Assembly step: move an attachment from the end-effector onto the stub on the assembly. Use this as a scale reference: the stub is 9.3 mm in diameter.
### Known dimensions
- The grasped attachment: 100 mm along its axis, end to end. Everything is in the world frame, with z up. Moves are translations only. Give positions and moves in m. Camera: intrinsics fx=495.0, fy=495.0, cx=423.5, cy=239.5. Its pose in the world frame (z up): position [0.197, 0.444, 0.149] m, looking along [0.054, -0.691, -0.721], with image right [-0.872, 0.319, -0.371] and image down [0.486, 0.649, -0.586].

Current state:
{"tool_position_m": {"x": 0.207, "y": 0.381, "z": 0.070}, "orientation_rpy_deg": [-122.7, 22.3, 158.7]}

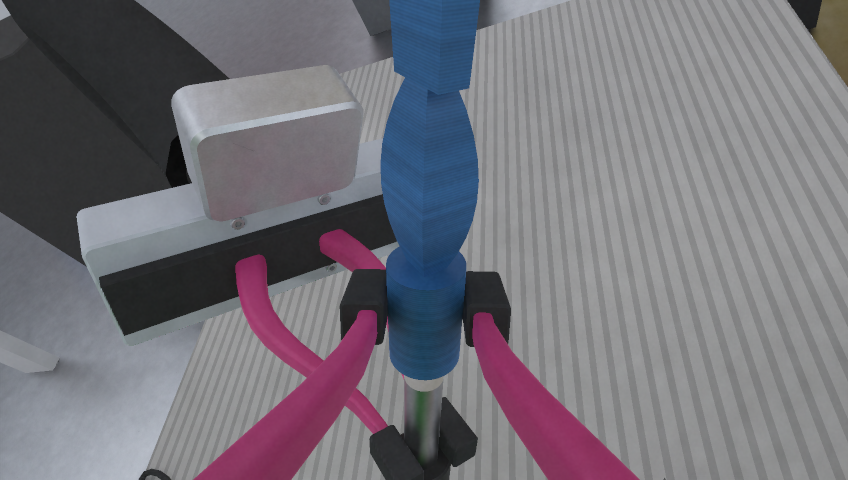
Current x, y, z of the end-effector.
{"x": 0.207, "y": 0.381, "z": 0.070}
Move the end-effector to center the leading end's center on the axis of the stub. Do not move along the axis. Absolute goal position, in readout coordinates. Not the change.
{"x": 0.206, "y": 0.376, "z": 0.069}
